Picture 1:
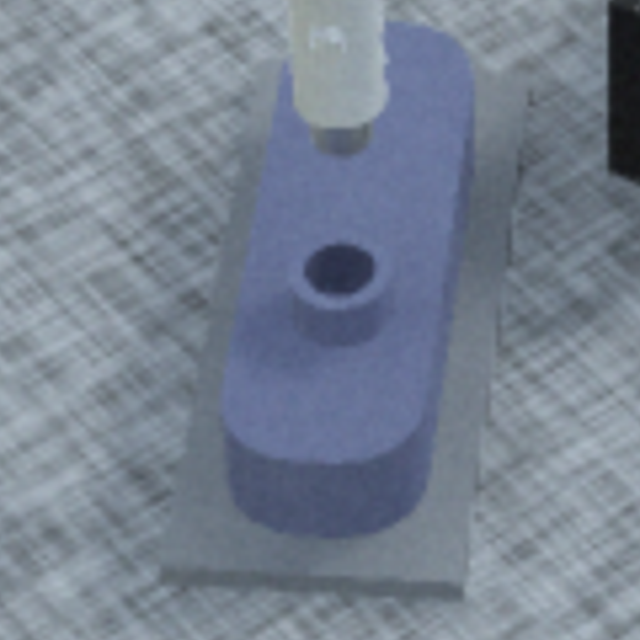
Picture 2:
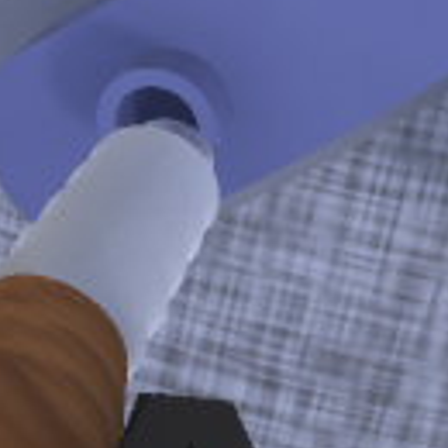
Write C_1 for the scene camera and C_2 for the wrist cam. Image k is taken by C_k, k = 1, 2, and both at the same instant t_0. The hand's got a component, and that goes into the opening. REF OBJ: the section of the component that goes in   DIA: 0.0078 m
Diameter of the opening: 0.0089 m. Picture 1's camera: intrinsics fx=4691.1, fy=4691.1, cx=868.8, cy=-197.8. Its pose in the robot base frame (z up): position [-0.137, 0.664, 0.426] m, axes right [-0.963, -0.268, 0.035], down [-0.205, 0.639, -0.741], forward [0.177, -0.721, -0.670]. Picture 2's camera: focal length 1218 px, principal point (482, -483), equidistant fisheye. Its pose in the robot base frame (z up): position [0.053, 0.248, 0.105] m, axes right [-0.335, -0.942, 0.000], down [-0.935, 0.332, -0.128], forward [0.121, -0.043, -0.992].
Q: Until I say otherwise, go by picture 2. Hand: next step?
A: Move the component 6.0 mm left and 3.8 mm down in the image. Then slide it straight in.
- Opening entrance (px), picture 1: (339, 269)
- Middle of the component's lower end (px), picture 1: (342, 135)
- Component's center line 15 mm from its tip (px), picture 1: (337, 50)
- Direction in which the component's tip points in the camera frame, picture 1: [-0.03, 0.74, 0.67]
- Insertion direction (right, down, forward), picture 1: [-0.03, 0.74, 0.67]
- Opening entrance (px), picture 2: (156, 125)
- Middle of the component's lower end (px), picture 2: (172, 156)
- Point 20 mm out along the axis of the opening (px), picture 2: (100, 201)
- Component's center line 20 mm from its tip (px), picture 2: (109, 251)
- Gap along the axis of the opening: 16.8 mm
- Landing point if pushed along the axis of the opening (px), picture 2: (211, 96)
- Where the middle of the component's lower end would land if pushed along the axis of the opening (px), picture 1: (347, 228)
